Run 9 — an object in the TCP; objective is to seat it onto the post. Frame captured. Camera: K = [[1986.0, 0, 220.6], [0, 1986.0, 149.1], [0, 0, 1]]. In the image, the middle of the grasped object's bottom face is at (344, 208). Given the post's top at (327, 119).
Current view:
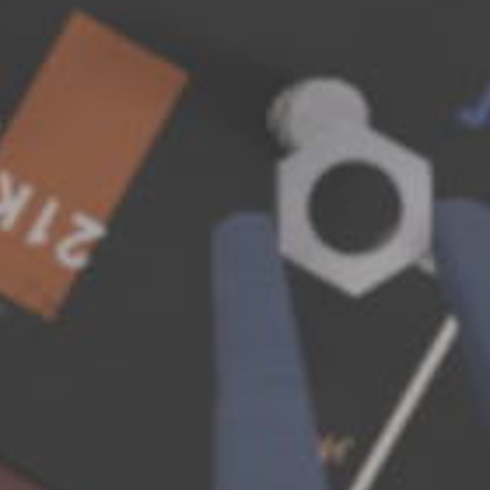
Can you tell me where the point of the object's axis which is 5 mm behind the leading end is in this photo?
(354, 207)
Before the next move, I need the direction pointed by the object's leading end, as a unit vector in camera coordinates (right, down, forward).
[-0.07, 0.03, 1.00]
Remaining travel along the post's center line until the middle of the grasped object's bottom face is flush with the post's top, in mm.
Hard to tell when looking along the axis: roughly 3 to 18 mm. A look from the side would help.
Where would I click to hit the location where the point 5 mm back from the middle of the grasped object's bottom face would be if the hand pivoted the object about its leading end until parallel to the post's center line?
(352, 212)
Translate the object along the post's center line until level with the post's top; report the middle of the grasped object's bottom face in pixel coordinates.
(328, 200)
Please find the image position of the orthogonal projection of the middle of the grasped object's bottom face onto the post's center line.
(343, 120)
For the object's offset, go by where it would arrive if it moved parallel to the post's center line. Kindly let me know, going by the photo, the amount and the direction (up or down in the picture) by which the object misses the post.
Down, 5.8 mm
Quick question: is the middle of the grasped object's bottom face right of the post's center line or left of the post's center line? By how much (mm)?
right, 0.1 mm
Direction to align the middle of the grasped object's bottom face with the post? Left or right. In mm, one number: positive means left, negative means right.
0.1
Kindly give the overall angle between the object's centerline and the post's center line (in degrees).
3.4 degrees
